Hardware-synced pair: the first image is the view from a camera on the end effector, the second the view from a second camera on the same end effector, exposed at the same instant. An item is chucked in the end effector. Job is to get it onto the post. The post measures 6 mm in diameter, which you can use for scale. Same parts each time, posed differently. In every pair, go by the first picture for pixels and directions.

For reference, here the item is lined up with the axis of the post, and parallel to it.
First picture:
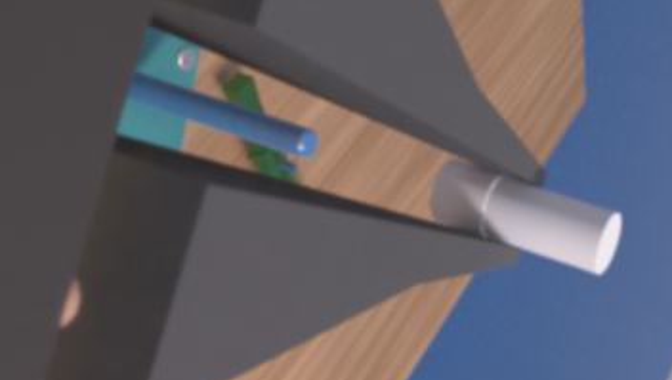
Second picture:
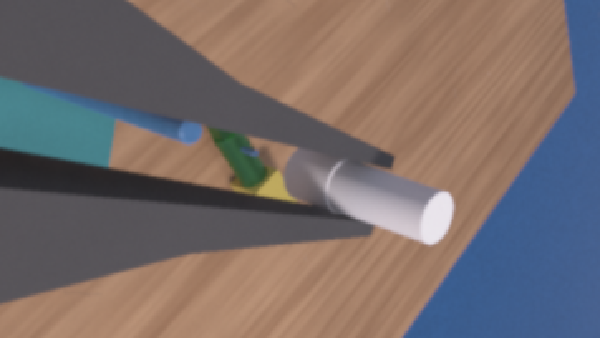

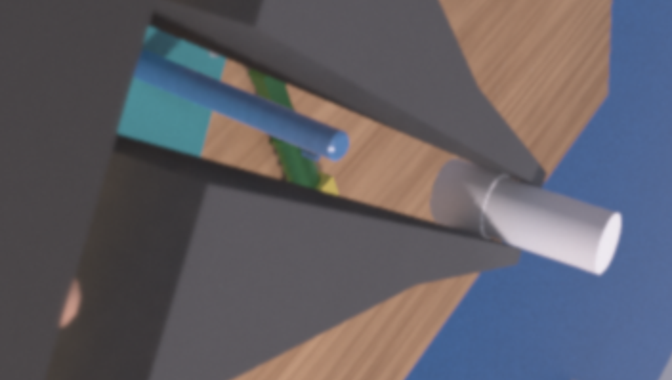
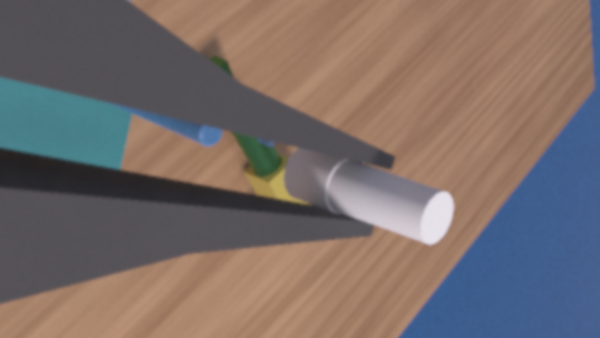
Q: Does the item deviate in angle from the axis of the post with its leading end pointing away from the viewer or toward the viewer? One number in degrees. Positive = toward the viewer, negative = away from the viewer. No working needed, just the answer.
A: -0.2

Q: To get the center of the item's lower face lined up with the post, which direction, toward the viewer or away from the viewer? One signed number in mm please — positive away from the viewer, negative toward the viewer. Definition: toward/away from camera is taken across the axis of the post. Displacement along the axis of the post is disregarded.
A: -4

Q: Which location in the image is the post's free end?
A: [341, 147]

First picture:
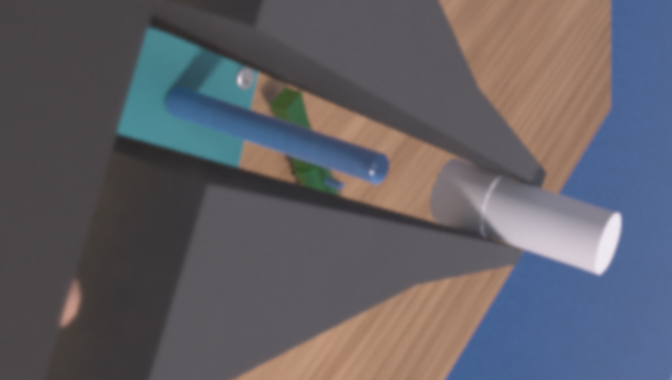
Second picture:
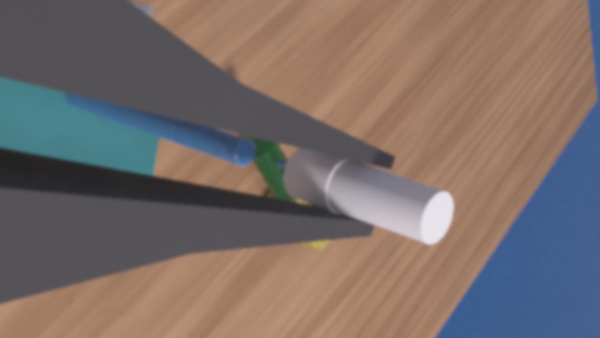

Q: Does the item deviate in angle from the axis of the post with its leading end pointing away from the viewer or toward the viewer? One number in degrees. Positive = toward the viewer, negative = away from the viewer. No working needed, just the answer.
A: 0.0

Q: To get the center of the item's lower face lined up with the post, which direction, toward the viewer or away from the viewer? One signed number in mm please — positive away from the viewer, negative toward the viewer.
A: -4

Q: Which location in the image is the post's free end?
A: [382, 169]

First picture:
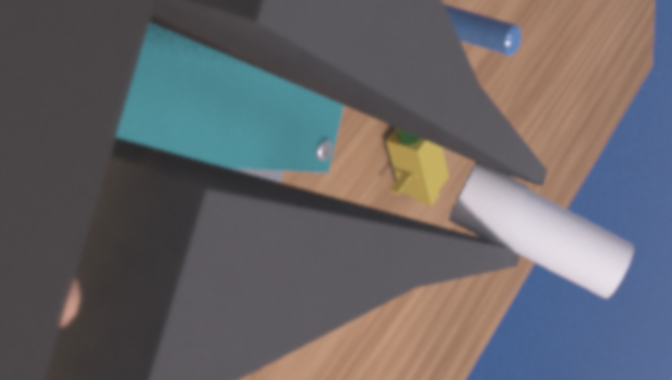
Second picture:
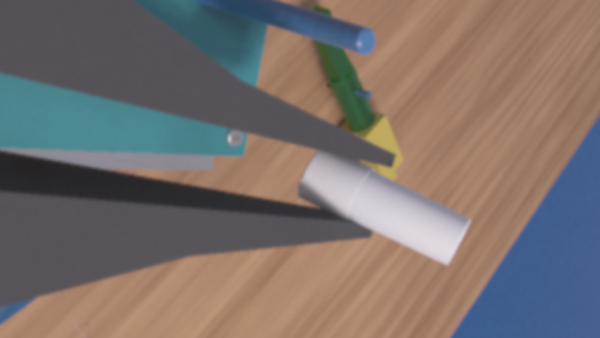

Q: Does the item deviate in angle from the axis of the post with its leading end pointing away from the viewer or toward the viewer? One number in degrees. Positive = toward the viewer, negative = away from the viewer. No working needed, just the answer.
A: 23.4

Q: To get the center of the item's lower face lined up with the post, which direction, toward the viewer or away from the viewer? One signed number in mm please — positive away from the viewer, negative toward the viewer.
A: 12

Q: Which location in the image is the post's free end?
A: [515, 41]

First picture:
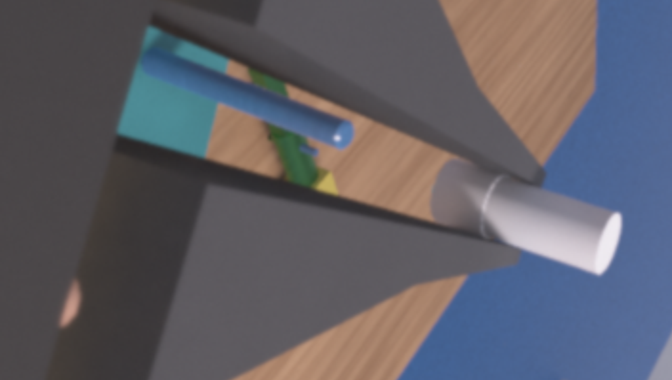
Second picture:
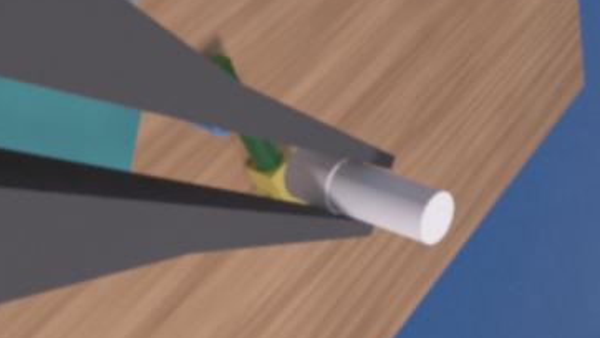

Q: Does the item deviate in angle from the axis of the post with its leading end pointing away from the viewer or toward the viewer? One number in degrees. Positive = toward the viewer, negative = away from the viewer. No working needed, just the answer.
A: -0.8

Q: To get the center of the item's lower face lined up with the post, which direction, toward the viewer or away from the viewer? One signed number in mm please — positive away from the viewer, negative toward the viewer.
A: 3

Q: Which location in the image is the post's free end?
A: [347, 136]

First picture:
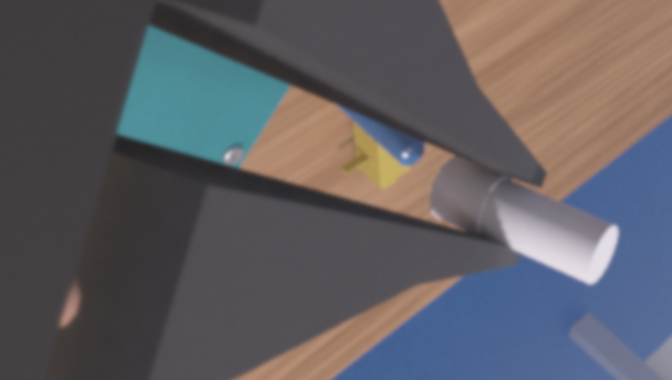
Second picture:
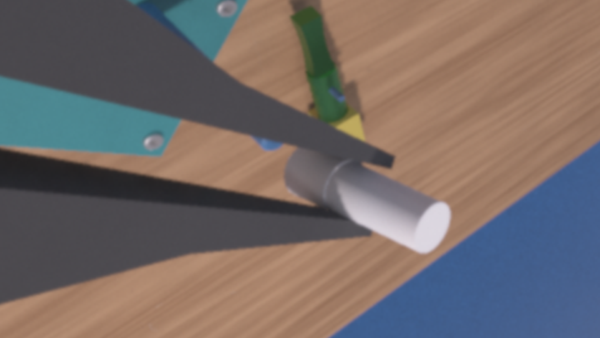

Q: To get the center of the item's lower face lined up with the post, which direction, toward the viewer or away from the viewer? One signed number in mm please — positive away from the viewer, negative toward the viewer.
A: -2

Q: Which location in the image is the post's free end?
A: [415, 155]
